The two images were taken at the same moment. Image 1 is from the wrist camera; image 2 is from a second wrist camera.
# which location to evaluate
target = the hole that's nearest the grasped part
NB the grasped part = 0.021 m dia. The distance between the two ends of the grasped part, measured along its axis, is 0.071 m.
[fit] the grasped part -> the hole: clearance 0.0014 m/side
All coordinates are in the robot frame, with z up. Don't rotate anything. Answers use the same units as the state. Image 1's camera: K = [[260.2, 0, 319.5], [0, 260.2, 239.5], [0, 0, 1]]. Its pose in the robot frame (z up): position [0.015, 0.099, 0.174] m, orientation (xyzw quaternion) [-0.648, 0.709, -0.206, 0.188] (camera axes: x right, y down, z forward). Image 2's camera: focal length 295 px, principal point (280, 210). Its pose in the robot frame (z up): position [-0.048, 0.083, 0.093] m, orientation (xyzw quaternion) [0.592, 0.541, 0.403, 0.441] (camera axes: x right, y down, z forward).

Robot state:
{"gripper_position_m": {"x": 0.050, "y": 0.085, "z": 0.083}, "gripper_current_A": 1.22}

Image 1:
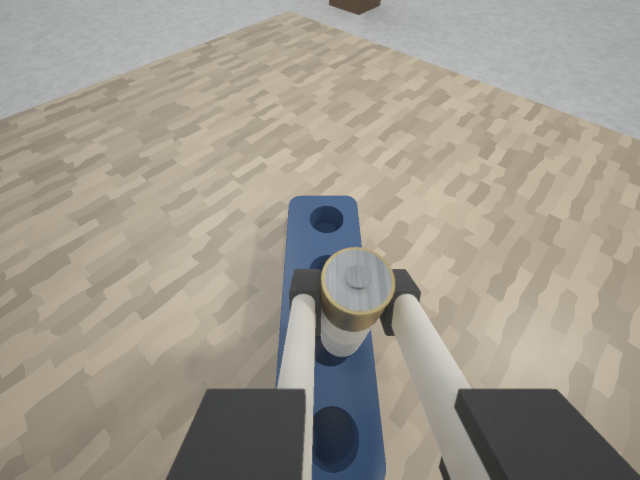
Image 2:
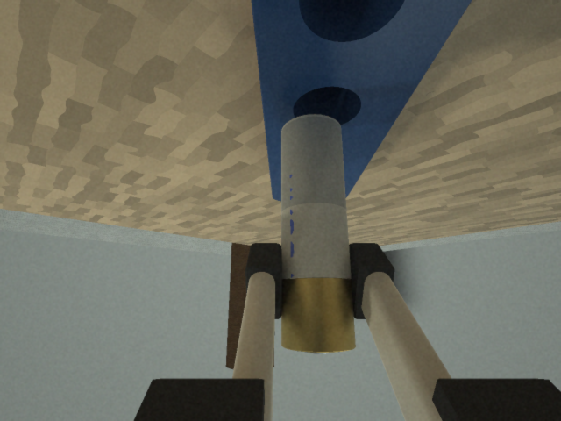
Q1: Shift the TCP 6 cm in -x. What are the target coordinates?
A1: {"x": -0.010, "y": 0.085, "z": 0.083}
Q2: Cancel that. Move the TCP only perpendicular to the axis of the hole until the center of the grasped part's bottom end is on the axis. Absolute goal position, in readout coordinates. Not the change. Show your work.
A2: Now at {"x": 0.050, "y": 0.085, "z": 0.083}
Move by {"x": -0.002, "y": 0.006, "z": 0.000}
x: 0.050 - 0.002 = 0.048
y: 0.085 + 0.006 = 0.091
z: 0.083 + 0.000 = 0.083
=> {"x": 0.048, "y": 0.091, "z": 0.083}
